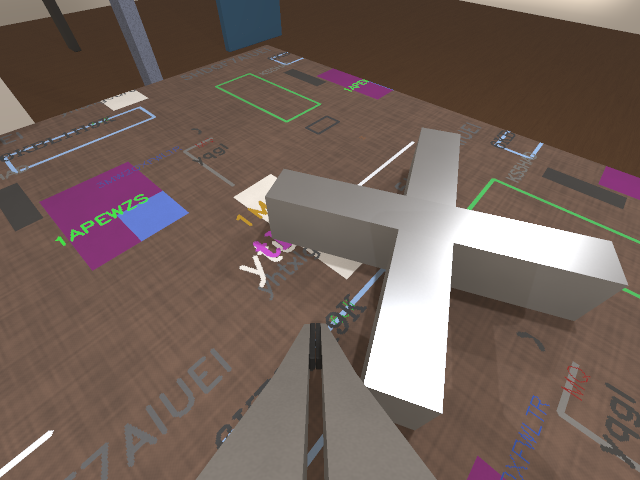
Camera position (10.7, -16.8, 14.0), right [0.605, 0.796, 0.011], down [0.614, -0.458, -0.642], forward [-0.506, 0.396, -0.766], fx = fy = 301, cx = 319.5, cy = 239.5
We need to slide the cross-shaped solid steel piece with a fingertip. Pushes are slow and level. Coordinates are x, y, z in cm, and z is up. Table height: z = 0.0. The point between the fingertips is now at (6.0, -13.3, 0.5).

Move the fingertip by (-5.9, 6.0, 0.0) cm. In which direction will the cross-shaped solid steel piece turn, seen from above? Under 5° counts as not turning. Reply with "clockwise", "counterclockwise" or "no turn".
clockwise
